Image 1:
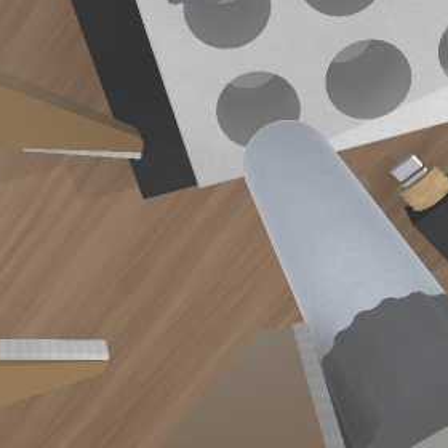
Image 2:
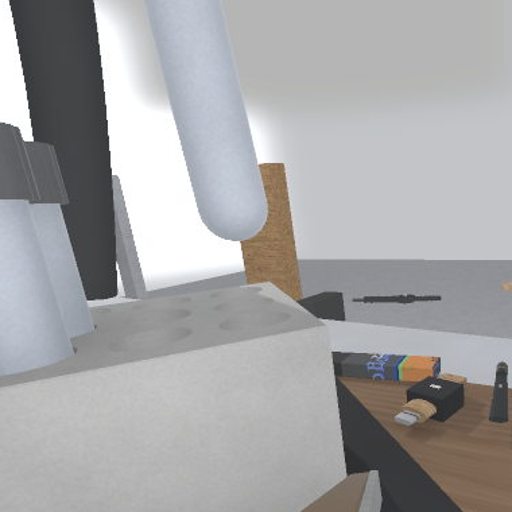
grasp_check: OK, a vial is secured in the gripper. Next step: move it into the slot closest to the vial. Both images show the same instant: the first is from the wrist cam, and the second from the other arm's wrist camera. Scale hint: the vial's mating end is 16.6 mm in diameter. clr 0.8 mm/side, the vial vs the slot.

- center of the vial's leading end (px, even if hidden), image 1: (279, 149)
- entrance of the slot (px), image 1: (258, 110)
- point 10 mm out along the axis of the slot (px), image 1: (261, 129)
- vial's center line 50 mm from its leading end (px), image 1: (355, 280)
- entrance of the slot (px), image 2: (255, 320)
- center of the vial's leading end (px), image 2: (241, 240)
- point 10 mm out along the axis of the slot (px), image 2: (248, 283)
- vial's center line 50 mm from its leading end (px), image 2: (188, 24)
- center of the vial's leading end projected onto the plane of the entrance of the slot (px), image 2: (254, 318)
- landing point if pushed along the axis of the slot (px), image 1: (269, 108)

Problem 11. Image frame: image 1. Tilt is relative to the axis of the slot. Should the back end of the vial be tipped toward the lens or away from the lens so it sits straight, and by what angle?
Away from the lens, 4°

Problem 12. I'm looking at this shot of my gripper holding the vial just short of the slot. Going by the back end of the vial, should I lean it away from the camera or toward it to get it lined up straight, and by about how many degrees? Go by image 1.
Away from the camera, 4°

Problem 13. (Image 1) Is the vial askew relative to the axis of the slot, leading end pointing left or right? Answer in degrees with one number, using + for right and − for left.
-7

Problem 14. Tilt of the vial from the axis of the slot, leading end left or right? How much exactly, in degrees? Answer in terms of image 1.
left, 7°

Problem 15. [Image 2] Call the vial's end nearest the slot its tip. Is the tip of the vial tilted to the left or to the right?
The tip is tilted to the right.

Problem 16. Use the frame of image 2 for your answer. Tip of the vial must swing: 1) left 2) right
1
